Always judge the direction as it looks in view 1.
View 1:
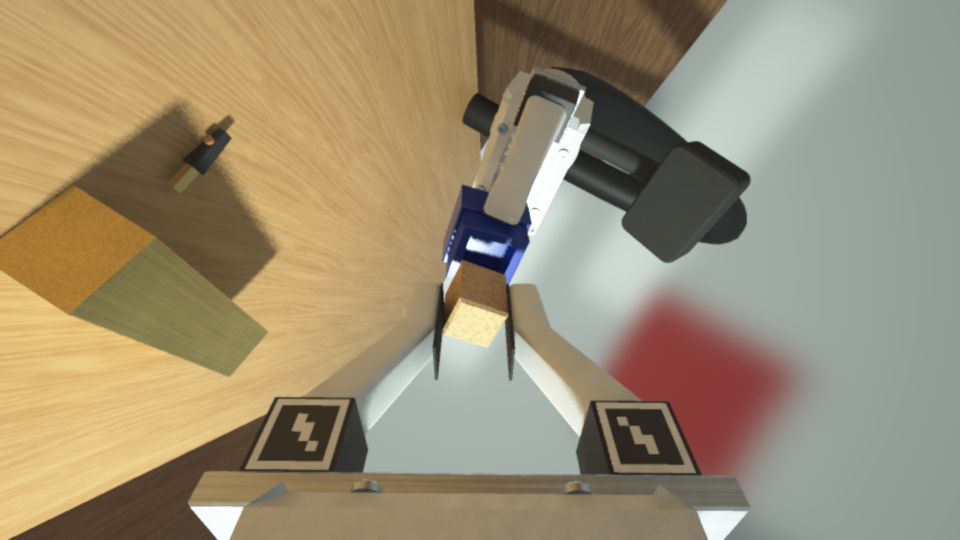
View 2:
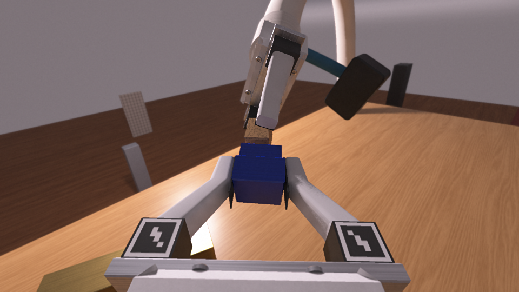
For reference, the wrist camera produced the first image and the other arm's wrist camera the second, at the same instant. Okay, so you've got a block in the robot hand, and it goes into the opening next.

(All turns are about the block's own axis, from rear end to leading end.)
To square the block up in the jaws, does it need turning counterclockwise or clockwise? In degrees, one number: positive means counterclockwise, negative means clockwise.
22
